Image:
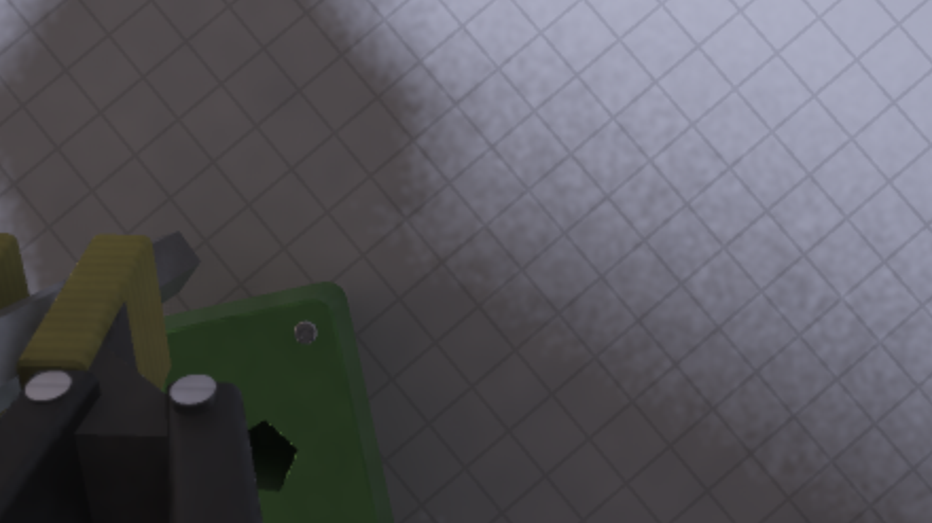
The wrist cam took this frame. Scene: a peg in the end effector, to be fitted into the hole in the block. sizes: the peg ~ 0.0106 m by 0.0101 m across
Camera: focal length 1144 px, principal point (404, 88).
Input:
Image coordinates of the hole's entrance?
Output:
(261, 458)

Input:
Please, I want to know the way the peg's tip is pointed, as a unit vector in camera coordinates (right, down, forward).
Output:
[0.09, -0.02, 1.00]

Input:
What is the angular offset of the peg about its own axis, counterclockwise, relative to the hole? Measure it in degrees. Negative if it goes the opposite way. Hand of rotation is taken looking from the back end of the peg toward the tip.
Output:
-12

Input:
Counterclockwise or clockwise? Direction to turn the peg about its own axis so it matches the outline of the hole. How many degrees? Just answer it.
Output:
counterclockwise, 12°

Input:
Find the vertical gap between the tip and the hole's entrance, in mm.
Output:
4.6 mm

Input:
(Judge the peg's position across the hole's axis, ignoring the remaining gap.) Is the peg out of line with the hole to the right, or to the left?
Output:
left

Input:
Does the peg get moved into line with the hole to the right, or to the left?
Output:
right

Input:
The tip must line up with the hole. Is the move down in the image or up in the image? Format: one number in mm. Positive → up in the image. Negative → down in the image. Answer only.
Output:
-34.5

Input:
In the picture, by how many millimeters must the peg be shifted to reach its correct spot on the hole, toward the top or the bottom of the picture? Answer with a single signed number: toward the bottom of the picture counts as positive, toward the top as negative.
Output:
+34.5 mm

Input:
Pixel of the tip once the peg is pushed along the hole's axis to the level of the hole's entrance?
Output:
(176, 258)

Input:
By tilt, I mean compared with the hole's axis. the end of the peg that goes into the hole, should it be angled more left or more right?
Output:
left

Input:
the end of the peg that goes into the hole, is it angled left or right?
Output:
right

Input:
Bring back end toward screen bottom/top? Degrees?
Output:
Toward screen top, 5°

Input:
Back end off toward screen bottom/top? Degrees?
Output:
Toward screen bottom, 5°
